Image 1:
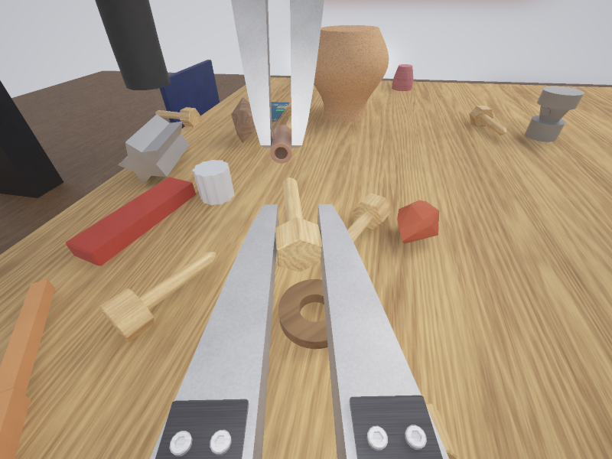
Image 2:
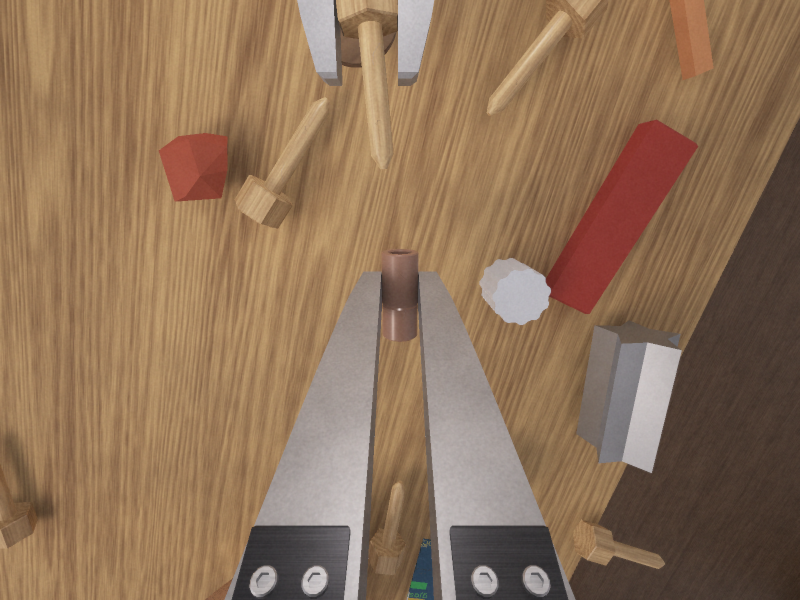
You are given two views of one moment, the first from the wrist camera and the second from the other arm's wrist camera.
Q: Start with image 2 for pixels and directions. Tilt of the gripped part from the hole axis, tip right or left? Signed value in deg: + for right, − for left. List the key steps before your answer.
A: Tip at (383, 169)
30 mm back along its center line: (374, 71)
If it were straight, that would be at (382, 68)
The difference has a component of 8.8 px left
At about 3.15 px/mm, that's 8.8 / 3.15 = 2.8 mm
Its tail end leans asin(2.8 / 30) = 5° that way, so its tip points right
Answer: 5
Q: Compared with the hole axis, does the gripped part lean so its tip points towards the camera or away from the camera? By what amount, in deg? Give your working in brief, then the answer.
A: Tip at (383, 169)
30 mm back along its center line: (374, 71)
If it were straight, that would be at (382, 68)
The difference has a component of 2.2 px away from the camera
At about 0.84 px/mm, that's 2.2 / 0.84 = 2.6 mm
Its tail end leans asin(2.6 / 30) = 5° that way, so its tip points towards the camera
Answer: 5° towards
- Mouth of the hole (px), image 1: (281, 153)
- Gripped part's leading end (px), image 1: (289, 179)
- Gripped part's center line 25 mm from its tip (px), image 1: (293, 208)
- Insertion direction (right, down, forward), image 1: [-0.03, -0.63, 0.78]
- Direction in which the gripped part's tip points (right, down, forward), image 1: [-0.12, -0.69, 0.72]
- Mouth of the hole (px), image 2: (400, 251)
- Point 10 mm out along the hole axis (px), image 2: (400, 223)
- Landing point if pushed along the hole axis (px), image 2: (384, 250)
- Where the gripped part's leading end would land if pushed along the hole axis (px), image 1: (290, 156)
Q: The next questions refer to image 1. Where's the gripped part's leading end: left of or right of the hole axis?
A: Right
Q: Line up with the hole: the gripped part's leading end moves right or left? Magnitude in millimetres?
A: 5.6 mm left
